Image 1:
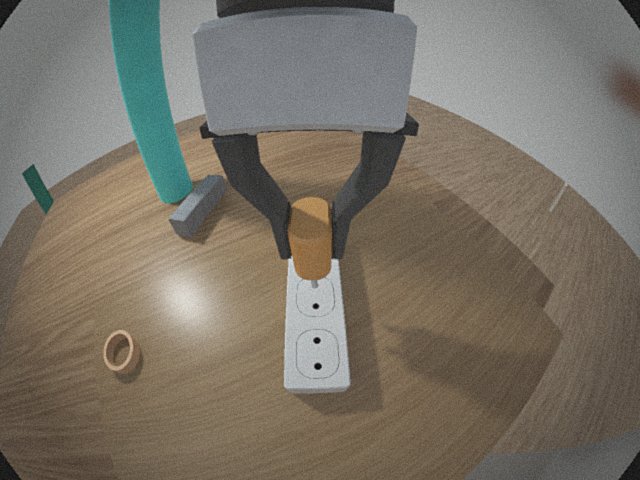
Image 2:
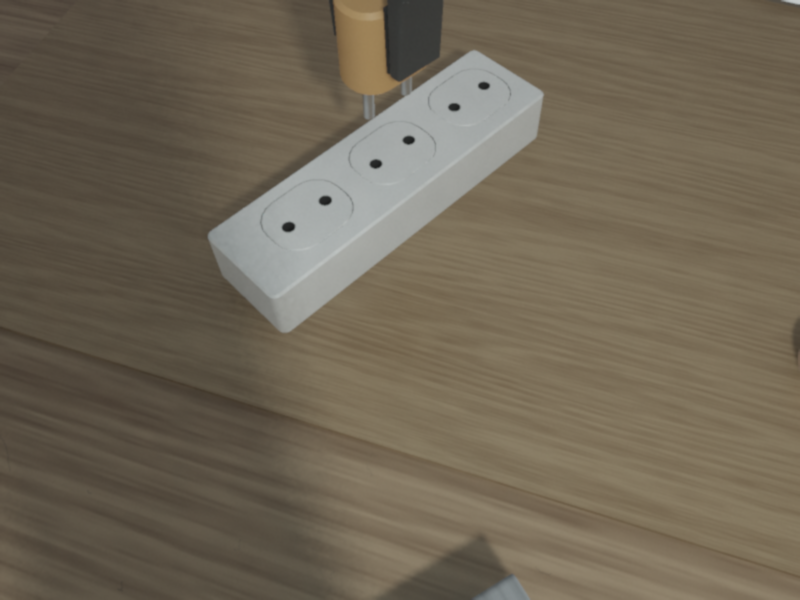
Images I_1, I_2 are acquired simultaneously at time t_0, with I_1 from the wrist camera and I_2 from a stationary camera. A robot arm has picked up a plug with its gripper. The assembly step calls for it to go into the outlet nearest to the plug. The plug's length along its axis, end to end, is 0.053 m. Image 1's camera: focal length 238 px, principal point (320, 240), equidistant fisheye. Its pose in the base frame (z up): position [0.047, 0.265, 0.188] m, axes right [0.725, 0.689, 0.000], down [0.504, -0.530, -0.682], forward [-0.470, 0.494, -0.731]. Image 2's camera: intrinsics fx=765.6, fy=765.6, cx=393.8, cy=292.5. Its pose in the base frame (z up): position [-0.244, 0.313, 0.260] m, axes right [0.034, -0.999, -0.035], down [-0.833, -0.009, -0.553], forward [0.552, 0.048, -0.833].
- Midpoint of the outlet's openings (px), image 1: (315, 295)
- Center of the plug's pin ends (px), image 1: (314, 274)
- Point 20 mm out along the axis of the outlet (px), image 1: (315, 281)
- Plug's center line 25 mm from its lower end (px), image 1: (312, 251)
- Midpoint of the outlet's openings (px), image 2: (392, 151)
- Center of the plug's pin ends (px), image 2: (387, 104)
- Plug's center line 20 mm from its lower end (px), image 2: (386, 63)
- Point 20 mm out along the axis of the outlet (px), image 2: (390, 116)
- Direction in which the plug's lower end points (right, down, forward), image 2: [0.01, 0.53, 0.85]
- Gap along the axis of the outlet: 27.1 mm
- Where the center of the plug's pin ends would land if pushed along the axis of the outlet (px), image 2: (390, 153)
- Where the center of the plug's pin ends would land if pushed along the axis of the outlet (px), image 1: (315, 294)

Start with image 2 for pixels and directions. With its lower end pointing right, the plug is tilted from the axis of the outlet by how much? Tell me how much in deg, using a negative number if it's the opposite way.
-1

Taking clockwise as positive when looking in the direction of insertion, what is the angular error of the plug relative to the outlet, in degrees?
2°

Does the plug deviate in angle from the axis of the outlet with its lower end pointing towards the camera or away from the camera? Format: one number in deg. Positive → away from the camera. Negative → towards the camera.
1
